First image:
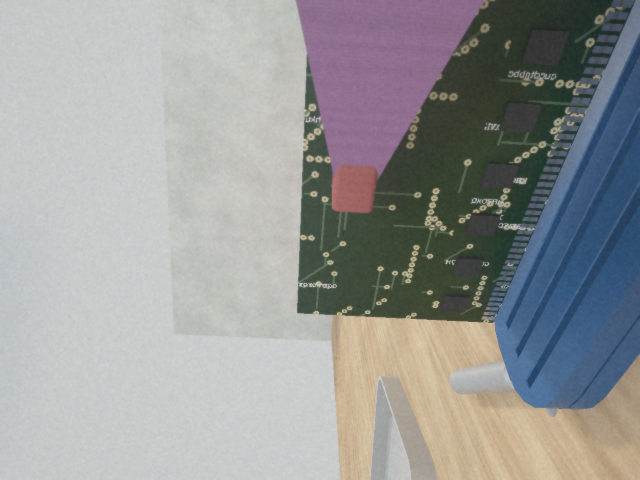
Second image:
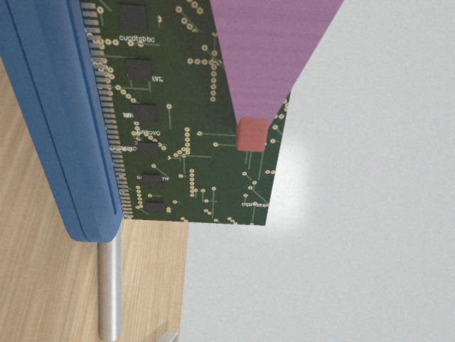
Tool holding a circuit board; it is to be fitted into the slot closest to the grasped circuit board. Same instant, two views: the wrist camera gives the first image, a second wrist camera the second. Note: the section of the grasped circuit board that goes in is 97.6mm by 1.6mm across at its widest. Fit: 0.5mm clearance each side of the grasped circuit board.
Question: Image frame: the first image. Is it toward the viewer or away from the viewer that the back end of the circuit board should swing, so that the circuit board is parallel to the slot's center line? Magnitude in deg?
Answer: 0 degrees
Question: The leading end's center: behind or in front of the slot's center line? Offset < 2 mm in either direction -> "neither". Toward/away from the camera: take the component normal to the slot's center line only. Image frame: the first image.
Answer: neither
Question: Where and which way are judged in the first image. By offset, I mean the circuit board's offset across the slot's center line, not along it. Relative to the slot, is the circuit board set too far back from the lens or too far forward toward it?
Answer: Too far back from the lens, 1.5 mm.
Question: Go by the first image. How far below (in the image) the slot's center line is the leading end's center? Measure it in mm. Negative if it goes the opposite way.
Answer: -0.7
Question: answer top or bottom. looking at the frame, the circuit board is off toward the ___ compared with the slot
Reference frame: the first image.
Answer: top
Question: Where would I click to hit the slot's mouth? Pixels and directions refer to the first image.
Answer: (573, 183)
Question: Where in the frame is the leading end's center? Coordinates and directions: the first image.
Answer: (554, 179)
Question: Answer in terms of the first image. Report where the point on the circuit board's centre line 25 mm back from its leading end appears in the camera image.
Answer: (445, 173)
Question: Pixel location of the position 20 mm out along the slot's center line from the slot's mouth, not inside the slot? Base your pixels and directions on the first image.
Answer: (485, 179)
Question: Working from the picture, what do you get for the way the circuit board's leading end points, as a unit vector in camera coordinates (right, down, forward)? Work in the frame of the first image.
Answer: [1.00, 0.05, 0.02]
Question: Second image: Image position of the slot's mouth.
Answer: (92, 107)
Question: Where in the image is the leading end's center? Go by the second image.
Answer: (102, 111)
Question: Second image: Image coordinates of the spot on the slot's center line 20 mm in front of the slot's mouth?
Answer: (156, 111)
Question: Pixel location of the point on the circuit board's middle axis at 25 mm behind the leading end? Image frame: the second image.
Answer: (182, 116)
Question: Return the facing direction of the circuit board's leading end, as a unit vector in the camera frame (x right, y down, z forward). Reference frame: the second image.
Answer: [-1.00, -0.05, -0.02]
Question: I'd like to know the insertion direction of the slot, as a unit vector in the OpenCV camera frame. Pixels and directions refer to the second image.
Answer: [-1.00, -0.05, -0.03]
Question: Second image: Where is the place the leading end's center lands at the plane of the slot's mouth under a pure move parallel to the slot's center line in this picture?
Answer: (90, 111)
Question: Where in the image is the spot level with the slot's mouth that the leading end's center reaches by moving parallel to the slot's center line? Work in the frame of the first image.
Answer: (570, 180)
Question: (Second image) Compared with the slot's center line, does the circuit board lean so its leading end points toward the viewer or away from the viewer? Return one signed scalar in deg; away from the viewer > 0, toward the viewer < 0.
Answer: 0
